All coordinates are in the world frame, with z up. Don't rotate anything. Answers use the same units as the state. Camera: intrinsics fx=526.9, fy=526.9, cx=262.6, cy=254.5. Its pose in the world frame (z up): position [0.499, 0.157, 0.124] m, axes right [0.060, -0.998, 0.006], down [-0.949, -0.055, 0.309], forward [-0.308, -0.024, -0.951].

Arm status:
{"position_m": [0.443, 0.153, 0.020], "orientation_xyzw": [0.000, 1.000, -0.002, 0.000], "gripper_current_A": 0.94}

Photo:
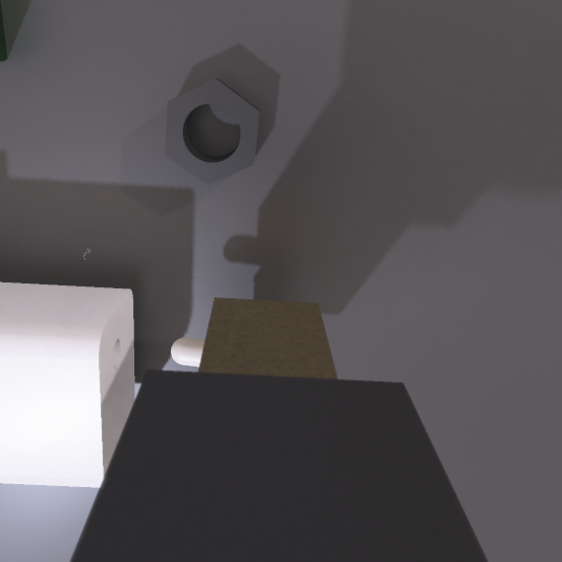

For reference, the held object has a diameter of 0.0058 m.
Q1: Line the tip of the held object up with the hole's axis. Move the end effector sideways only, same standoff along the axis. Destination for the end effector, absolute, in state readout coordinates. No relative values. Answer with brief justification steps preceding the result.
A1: Now at [0.443, 0.153, 0.020]
Move by [-0.002, 0.000, -0.001]
x: 0.443 - 0.002 = 0.441
y: 0.153 + 0.000 = 0.153
z: 0.020 - 0.001 = 0.019
So: [0.441, 0.153, 0.019]
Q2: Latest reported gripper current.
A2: 0.94 A
